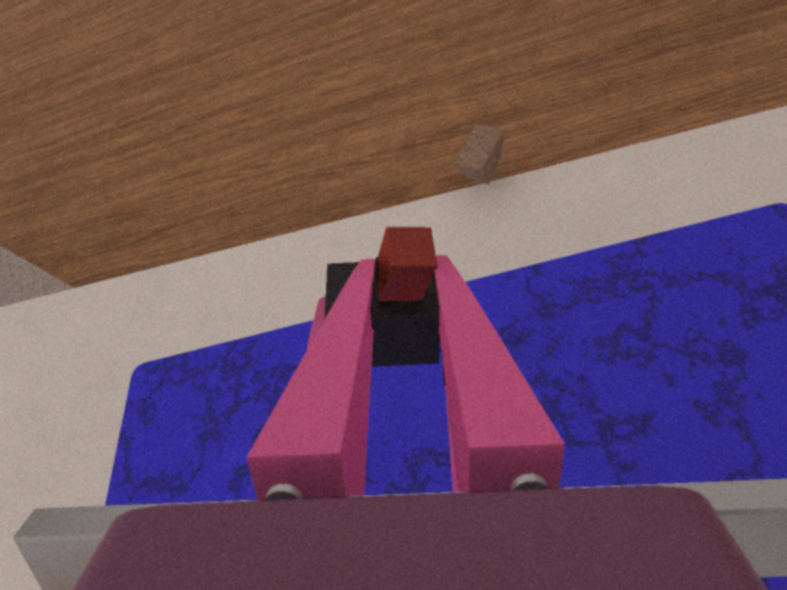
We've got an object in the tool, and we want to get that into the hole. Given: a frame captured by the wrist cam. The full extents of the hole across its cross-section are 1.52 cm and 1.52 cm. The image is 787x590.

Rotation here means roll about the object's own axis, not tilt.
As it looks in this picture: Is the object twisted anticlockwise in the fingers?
Yes
